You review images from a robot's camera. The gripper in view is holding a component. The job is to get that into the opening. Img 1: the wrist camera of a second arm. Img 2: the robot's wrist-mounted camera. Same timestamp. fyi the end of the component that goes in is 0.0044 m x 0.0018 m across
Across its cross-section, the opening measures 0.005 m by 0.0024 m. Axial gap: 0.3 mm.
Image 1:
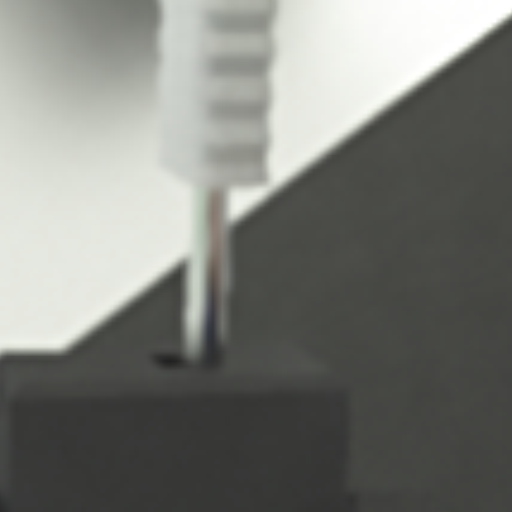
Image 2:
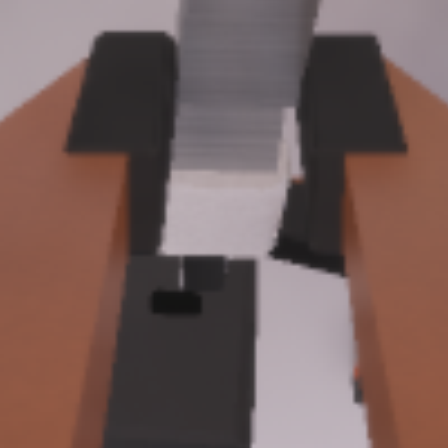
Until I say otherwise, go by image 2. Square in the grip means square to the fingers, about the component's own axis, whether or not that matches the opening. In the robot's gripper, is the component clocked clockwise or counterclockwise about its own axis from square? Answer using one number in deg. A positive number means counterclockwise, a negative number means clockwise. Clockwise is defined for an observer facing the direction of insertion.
0

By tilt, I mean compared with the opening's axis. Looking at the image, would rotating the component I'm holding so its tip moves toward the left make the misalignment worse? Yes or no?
Yes

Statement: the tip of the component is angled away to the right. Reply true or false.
false

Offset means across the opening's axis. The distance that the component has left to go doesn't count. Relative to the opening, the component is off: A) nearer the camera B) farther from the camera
B

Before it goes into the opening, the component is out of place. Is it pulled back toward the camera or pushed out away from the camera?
Pushed out

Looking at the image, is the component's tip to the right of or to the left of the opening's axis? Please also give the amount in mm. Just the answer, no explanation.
2.5 mm right

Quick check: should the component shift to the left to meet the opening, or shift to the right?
It should shift to the left.
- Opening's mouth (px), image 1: (169, 360)
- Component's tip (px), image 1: (204, 361)
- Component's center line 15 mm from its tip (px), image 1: (212, 162)
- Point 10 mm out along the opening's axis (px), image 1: (171, 228)
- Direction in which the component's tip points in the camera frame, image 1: [-0.03, 0.98, 0.20]
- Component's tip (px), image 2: (201, 281)
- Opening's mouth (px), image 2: (176, 303)
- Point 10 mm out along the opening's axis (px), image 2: (173, 262)
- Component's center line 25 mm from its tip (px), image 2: (219, 171)
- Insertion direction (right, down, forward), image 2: [0.00, 0.58, 0.82]
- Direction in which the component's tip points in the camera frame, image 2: [-0.07, 0.58, 0.81]
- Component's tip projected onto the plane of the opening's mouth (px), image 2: (201, 283)
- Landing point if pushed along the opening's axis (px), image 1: (204, 365)

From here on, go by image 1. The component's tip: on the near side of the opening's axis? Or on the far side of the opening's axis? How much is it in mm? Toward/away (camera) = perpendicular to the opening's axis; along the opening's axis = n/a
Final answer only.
1.8 mm to the near side

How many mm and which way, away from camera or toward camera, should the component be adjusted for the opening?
1.8 mm away from the camera.
